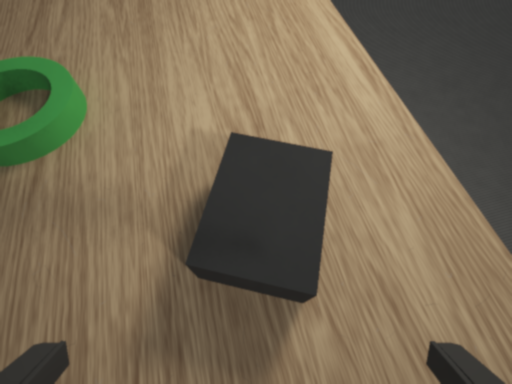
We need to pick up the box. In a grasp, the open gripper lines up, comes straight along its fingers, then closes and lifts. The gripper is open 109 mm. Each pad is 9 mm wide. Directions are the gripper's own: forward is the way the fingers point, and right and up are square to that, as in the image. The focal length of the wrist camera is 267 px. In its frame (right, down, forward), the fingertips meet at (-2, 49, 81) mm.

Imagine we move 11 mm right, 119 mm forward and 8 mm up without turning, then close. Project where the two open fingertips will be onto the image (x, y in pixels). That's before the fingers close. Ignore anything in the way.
(191, 213) and (340, 214)

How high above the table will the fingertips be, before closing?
17 mm

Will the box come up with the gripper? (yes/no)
yes

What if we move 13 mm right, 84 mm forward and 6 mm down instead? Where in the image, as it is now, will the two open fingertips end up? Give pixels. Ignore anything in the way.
(183, 250) and (359, 252)

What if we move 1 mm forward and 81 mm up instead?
(25, 62) and (473, 70)
